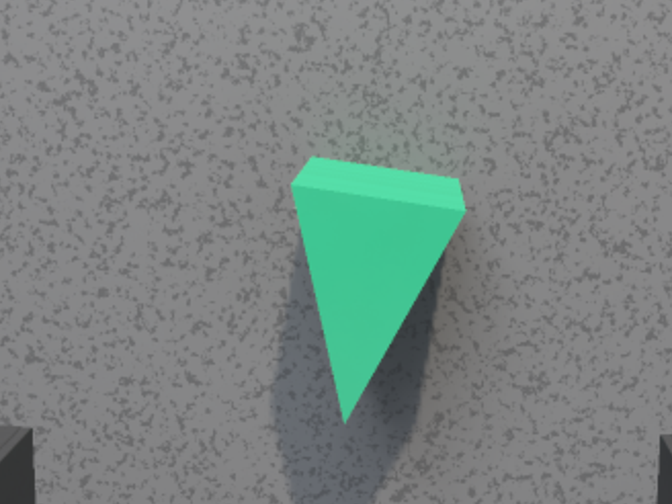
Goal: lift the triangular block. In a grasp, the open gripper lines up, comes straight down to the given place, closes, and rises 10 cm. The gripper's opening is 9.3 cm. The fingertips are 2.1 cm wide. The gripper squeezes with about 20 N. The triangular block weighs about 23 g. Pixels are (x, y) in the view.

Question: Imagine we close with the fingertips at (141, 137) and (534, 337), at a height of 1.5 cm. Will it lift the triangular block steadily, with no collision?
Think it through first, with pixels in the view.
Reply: Way in: clear.
The fingers overlap it by 1.9 cm from their tips.
Width at the pads: 3.1 cm
Once gripped, the pads press on it head-on.
Weight: about 23 g
Center of mass: (371, 252), 0.2 cm horizontally from the middle of where it's gripped
The pads can hold that.
Answer: Yes.
